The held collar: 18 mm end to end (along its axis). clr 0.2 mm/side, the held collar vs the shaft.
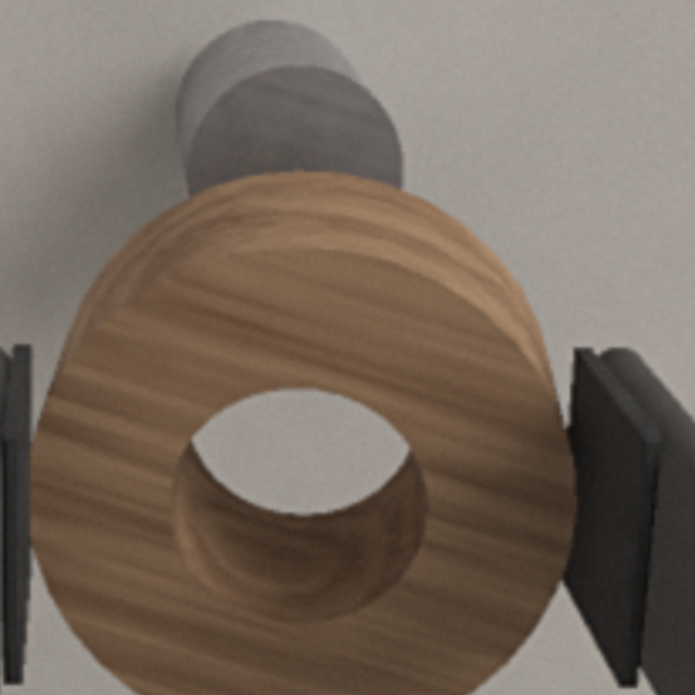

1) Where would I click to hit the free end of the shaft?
(295, 174)
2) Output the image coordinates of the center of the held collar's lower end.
(302, 409)
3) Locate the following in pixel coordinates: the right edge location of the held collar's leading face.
(551, 418)
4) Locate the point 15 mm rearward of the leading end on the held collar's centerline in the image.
(298, 492)
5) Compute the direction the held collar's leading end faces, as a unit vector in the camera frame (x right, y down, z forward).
[0.10, -0.40, 0.91]
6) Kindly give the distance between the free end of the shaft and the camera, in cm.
16.8 cm
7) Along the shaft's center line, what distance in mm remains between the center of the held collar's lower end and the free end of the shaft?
Hard to tell when looking along the axis: roughly 0 to 18 mm. A look from the side would settle it.
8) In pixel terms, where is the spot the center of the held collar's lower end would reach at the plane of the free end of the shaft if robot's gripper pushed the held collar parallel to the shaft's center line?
(288, 363)
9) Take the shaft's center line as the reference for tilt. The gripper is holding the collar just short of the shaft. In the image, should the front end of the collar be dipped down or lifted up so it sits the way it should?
down
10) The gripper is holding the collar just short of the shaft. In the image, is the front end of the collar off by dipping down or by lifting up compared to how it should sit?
up
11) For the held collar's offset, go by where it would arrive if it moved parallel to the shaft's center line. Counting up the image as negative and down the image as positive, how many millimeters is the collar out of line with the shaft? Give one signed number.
+15.2 mm
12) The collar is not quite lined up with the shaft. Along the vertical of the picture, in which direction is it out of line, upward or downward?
Downward
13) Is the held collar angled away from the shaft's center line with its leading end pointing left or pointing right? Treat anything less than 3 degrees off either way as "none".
Right
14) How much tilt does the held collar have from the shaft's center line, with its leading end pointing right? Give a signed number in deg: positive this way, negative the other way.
6
